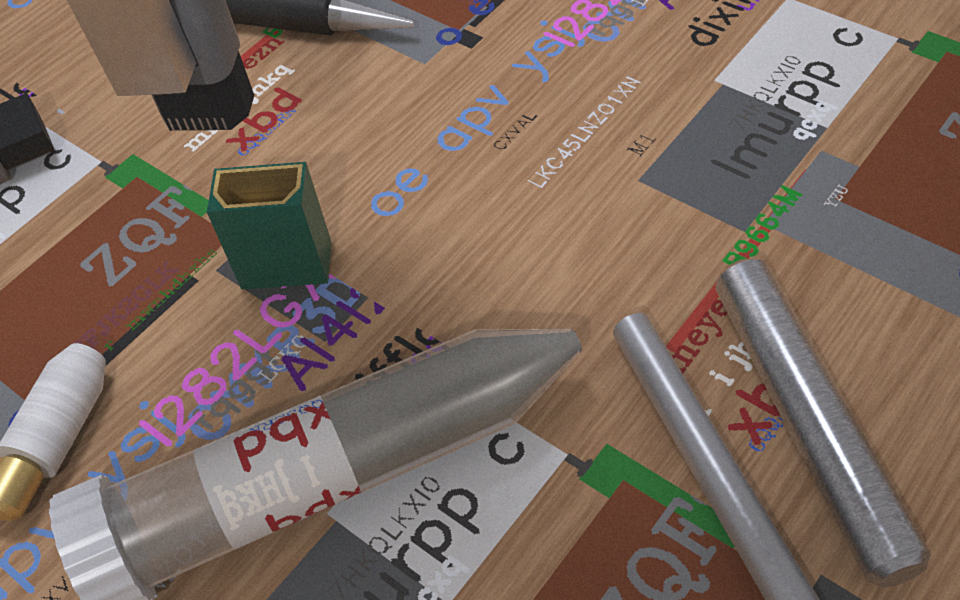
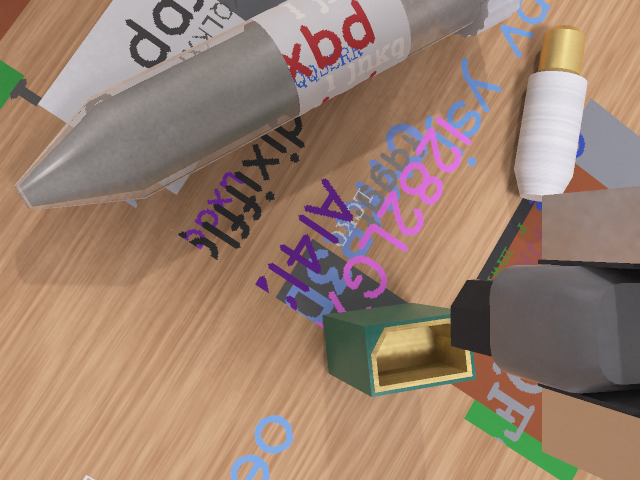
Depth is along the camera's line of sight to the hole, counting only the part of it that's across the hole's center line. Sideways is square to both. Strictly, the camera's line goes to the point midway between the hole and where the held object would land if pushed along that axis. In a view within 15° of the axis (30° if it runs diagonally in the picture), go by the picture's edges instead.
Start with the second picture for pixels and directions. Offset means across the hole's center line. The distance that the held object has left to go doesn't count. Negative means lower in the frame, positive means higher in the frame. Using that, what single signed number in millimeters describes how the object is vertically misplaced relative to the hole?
+11.2 mm

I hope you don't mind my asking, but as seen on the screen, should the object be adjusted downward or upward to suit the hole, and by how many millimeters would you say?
Downward, 11.2 mm

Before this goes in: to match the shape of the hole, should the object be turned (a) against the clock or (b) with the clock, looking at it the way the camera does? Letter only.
a

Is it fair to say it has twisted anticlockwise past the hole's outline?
No

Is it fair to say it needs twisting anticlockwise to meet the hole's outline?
Yes

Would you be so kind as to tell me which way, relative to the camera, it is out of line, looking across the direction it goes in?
Toward the camera

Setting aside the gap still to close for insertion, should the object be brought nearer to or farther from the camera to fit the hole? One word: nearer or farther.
farther

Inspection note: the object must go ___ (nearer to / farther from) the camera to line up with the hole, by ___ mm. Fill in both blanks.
Farther from, 3.3 mm
